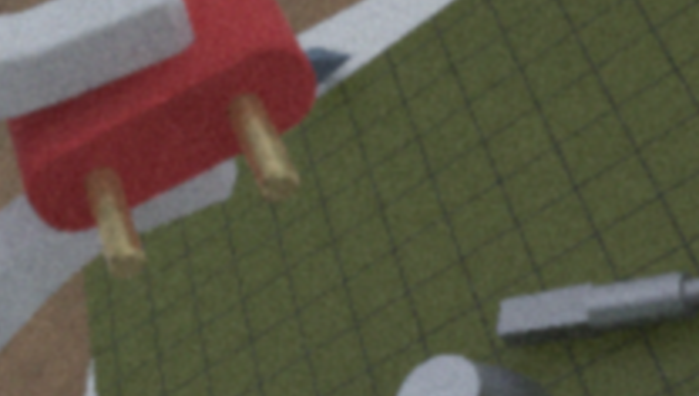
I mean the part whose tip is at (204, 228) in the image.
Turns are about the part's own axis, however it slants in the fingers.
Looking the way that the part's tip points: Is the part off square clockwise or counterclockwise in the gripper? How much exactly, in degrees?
Clockwise, 8°
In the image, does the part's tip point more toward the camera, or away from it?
Toward
